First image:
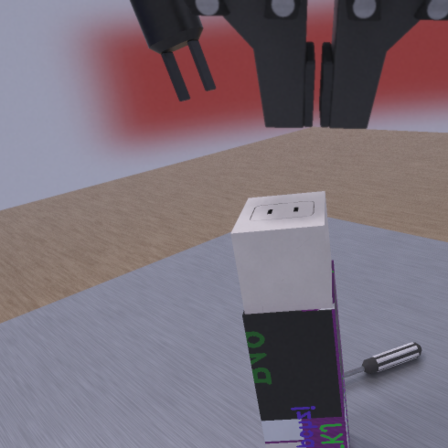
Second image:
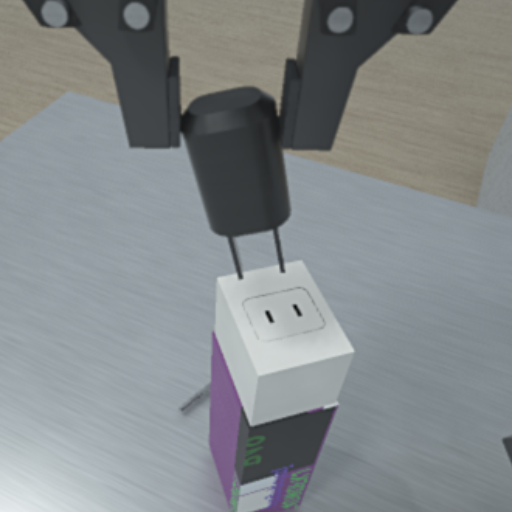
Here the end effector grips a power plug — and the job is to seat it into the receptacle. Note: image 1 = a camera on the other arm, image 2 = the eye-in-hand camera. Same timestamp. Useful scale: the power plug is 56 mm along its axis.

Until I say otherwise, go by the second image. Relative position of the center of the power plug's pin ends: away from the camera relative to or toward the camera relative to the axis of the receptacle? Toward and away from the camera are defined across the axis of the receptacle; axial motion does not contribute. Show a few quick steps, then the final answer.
The second image: tip at (261, 269), receptacle at (283, 313)
The first image: tip at (198, 95), receptacle at (282, 210)
Let g be the gap along the axis, d the offset away from the second image's camera, and s the offset to the right in the second image
s ≈ -10.1 mm
In the second image it looks 11.8 mm out along the axis: 0.65 g + 0.76 d + 0.03 s = 11.8
In the first image it looks 49.0 mm out along the axis: 0.95 g + 0.25 d - 0.17 s = 49.0
Solving: g = 58.8 mm, d = -34.4 mm
So: toward

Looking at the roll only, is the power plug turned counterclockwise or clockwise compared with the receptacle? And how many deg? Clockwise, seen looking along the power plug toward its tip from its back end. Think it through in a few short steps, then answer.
Across its tip, its midline runs from (238, 273) to (284, 266)
Matched to the receptacle, that would run from (239, 278) to (283, 261)
So it's rolled about 16° clockwise
So: 16° clockwise

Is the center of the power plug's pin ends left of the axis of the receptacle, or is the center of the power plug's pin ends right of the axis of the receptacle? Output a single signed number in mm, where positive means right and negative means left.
-10.1

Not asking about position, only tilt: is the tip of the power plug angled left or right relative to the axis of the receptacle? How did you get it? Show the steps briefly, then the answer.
Tip at (261, 269)
50 mm back along its center line: (229, 124)
If it were straight, that would be at (279, 121)
The difference has a component of 49.2 px left
At about 4.24 px/mm, that's 49.2 / 4.24 = 11.6 mm
Its back end leans asin(11.6 / 50) = 13° that way, so its tip points right
So: right
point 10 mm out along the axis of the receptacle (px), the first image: (280, 190)
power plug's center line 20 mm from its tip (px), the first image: (178, 43)
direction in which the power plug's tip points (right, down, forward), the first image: [0.32, 0.90, 0.30]
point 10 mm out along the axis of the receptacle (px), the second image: (286, 297)
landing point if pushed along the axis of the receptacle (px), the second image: (248, 374)
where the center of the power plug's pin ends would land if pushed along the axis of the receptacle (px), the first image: (223, 232)

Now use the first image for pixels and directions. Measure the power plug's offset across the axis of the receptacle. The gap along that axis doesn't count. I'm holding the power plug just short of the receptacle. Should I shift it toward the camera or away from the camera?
I should shift it away from the camera.

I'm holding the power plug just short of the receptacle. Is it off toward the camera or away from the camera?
It's off toward the camera.
